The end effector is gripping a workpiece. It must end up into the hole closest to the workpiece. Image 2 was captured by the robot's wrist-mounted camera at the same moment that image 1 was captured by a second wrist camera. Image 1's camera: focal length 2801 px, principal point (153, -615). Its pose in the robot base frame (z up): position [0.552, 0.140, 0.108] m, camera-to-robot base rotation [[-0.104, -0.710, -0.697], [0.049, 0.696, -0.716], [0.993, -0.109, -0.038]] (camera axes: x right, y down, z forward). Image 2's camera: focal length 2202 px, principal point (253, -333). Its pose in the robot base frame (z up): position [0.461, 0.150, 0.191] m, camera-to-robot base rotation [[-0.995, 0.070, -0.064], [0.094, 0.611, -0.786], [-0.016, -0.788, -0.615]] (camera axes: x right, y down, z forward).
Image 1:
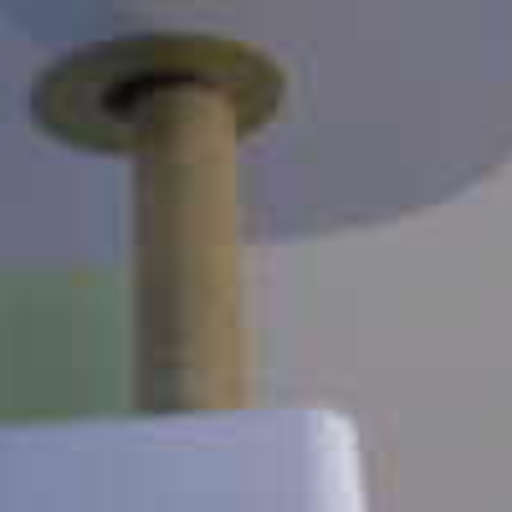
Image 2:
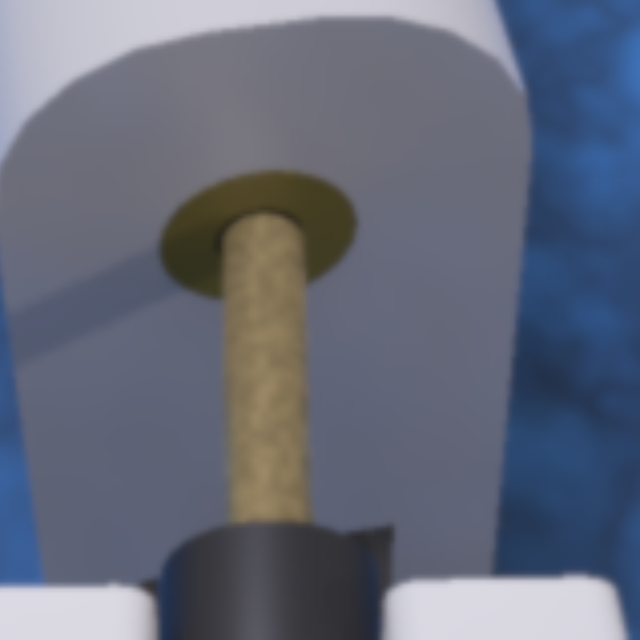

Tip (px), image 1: (182, 105)
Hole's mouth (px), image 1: (157, 96)
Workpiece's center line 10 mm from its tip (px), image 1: (187, 334)
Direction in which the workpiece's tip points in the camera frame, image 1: [-0.01, -0.64, 0.77]
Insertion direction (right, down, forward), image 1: [-0.06, -0.74, 0.67]
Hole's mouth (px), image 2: (258, 237)
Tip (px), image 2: (263, 230)
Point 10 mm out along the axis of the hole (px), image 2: (292, 411)
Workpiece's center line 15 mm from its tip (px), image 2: (268, 512)
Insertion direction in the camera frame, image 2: [-0.15, -0.61, 0.78]
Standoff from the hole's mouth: 0.4 mm
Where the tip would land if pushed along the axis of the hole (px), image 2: (262, 224)
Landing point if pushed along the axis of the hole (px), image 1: (181, 96)
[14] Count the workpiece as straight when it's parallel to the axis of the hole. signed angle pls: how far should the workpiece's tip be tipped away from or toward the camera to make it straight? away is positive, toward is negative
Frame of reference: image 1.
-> -8.2°
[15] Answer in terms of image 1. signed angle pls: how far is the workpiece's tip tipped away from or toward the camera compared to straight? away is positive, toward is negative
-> +8.2°
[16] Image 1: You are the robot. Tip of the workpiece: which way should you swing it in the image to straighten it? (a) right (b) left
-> b
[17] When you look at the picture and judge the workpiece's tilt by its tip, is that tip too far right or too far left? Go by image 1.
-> The tip is too far right.
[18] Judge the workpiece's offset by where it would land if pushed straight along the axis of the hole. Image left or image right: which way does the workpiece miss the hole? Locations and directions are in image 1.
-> Image right
